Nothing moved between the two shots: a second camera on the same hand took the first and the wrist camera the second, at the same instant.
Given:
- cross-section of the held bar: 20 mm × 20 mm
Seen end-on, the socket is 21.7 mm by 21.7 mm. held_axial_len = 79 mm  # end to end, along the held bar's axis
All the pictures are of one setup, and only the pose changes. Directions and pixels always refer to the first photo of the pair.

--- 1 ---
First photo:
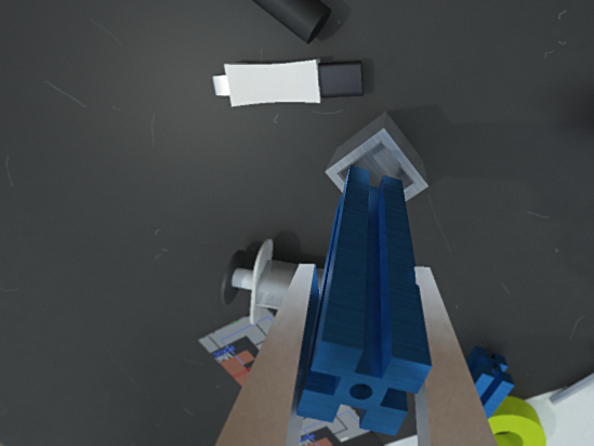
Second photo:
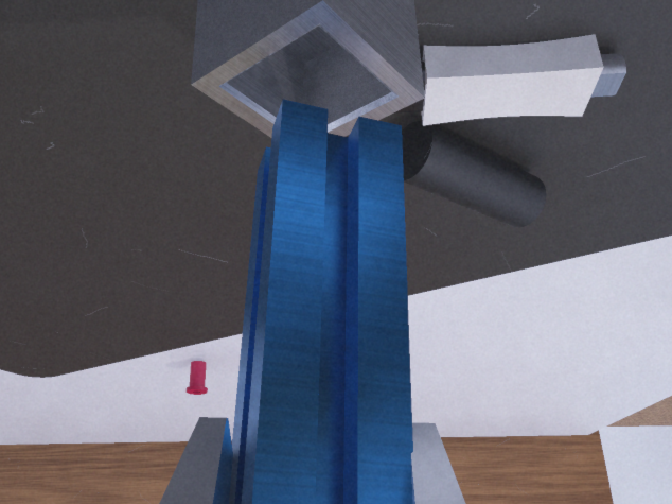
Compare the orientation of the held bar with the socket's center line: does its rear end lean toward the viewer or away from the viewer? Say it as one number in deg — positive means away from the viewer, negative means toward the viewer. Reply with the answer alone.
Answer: 3
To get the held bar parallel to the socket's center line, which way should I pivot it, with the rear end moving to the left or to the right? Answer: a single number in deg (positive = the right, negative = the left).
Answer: -3
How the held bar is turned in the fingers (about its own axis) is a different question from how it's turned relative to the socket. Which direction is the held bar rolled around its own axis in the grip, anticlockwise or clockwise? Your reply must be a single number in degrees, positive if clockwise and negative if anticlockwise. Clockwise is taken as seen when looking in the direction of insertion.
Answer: 16
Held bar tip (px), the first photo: (368, 196)
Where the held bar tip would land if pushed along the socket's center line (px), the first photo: (370, 182)

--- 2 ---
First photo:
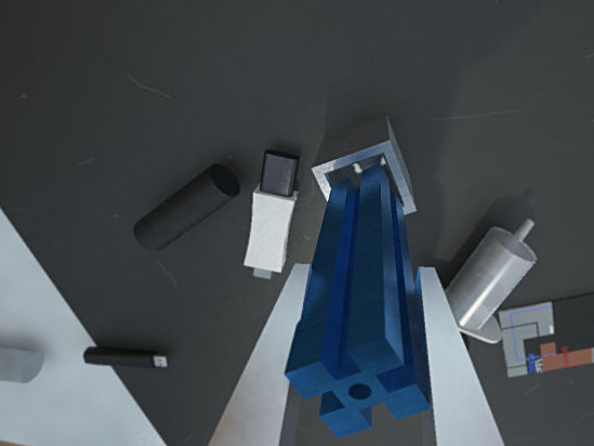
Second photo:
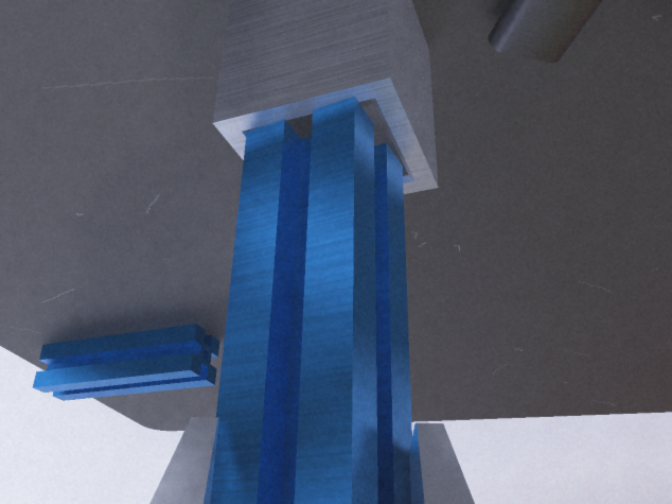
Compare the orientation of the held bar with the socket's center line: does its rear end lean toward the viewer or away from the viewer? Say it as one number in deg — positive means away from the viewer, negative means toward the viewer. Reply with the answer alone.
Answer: 0
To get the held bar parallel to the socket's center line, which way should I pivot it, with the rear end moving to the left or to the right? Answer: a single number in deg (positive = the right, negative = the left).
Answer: 0
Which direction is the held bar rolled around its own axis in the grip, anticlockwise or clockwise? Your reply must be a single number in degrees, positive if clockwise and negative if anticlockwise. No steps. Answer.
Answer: -28
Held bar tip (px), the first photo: (367, 195)
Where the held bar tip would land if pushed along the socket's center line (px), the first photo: (367, 195)
